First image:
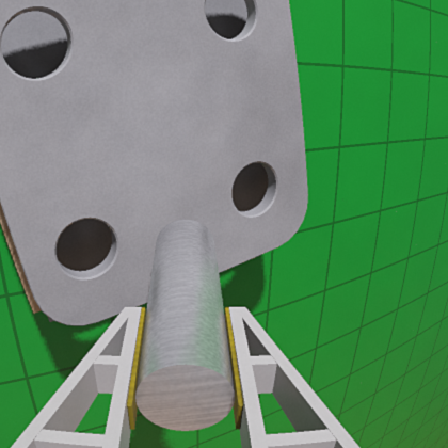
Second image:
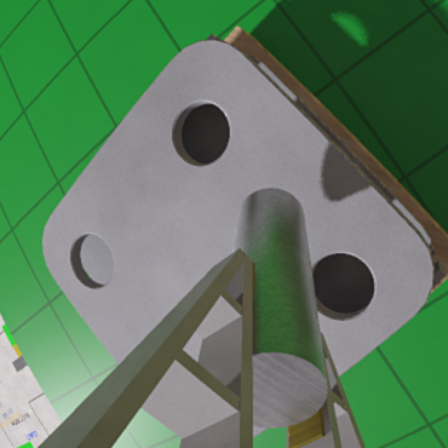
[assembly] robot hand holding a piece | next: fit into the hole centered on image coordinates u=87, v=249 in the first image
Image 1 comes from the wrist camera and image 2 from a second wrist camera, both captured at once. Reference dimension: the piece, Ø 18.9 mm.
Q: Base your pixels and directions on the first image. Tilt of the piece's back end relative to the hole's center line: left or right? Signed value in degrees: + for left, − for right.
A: 27

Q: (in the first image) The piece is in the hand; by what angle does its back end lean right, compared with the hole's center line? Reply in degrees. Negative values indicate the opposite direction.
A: -27

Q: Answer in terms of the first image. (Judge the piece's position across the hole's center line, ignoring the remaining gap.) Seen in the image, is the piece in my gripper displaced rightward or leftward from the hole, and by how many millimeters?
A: Rightward, 28.3 mm

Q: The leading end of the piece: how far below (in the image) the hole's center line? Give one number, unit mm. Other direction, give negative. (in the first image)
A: -1.8

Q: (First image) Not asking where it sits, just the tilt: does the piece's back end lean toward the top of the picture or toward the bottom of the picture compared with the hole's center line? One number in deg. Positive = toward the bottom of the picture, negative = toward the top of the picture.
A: 3

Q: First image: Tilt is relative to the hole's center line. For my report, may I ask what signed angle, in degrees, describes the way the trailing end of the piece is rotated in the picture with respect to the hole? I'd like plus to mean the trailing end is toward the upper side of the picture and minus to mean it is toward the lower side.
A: -3°
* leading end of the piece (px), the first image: (185, 246)
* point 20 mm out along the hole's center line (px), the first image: (104, 274)
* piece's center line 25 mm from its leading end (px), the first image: (185, 287)
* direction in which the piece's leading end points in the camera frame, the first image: [0.00, -0.36, 0.93]
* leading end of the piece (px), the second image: (271, 218)
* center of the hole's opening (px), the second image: (340, 286)
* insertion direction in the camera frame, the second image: [0.32, -0.02, 0.95]
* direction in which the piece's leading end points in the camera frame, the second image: [0.00, -0.36, 0.93]
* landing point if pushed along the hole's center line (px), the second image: (286, 213)
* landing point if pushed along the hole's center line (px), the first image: (165, 230)

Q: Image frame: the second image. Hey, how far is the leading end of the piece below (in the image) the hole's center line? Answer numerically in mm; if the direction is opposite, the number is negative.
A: -22.3

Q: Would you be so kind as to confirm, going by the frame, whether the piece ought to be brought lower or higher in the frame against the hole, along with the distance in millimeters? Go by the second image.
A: Lower, 22.3 mm
